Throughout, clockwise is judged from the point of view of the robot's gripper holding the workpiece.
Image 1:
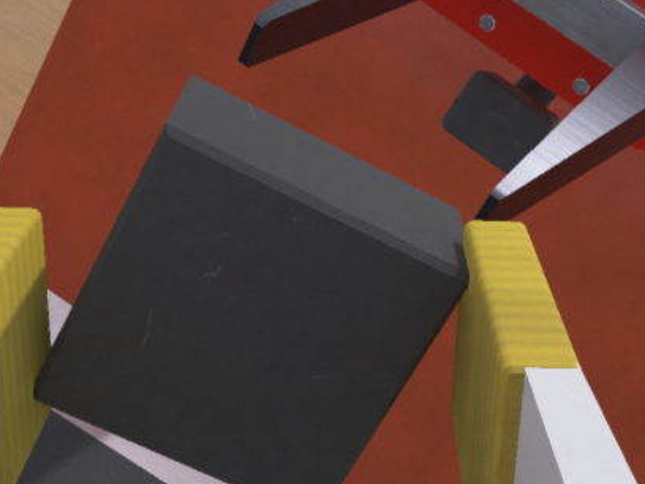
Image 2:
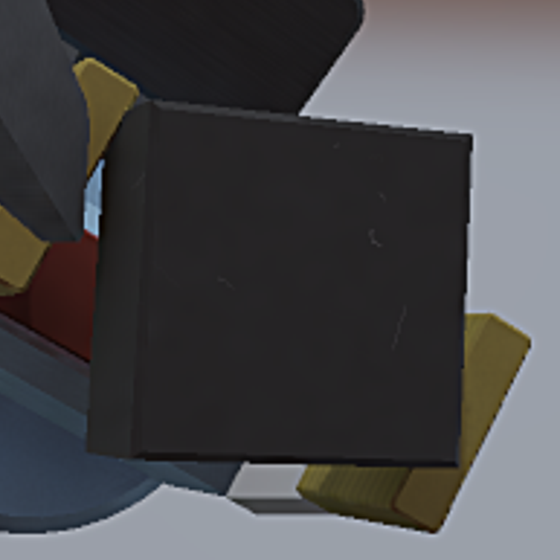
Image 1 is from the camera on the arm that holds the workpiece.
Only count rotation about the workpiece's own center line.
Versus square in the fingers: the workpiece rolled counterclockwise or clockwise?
Clockwise

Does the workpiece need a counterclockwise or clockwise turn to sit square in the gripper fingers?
Counterclockwise

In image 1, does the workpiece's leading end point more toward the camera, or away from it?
Away
